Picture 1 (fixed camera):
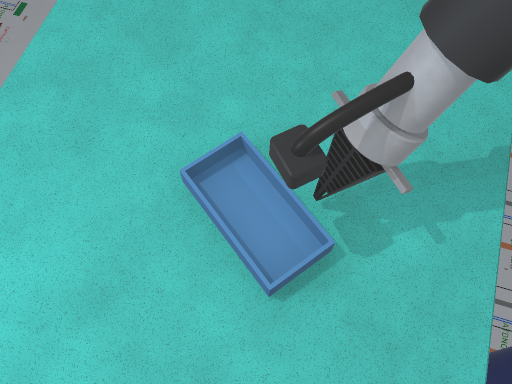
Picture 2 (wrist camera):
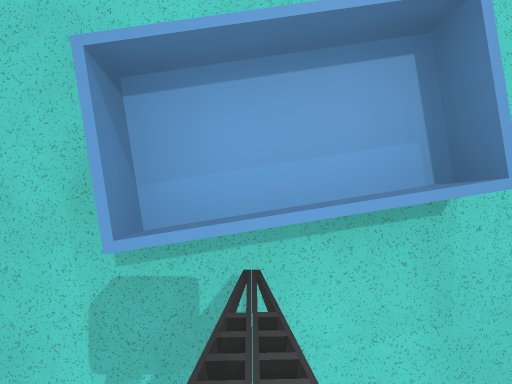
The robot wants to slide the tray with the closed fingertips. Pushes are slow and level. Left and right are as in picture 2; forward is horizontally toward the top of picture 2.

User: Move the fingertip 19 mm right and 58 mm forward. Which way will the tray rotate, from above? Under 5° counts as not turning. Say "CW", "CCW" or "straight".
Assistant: straight
